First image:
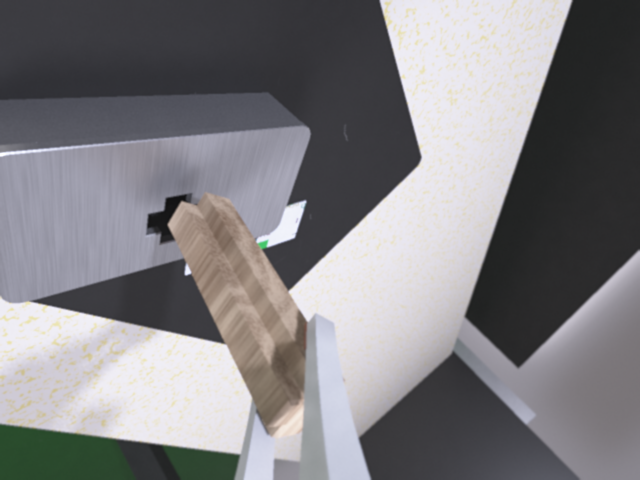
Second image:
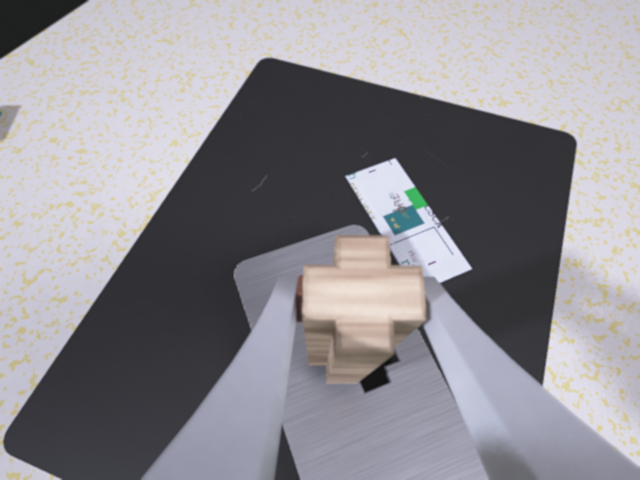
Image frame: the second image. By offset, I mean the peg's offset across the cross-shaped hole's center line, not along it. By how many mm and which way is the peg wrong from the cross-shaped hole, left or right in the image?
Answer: 11.5 mm left
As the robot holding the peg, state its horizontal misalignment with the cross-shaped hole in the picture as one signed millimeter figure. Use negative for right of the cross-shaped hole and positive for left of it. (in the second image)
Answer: +11.5 mm
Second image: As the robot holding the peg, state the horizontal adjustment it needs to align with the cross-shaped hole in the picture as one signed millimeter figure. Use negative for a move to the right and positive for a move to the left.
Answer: -11.5 mm
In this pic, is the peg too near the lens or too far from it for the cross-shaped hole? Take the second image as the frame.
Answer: Too near
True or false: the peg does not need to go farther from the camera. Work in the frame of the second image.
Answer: False
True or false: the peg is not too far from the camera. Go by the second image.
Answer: True
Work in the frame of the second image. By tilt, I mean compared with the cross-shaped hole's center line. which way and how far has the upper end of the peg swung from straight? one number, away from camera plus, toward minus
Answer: -10°
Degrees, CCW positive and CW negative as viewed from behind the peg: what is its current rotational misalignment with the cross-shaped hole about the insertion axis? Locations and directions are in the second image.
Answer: -21°
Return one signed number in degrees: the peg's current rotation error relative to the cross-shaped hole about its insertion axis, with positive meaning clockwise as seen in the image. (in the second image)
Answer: 21
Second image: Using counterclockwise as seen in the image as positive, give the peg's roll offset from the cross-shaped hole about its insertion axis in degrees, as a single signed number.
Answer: -21
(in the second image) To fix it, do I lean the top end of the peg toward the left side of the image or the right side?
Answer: Left side
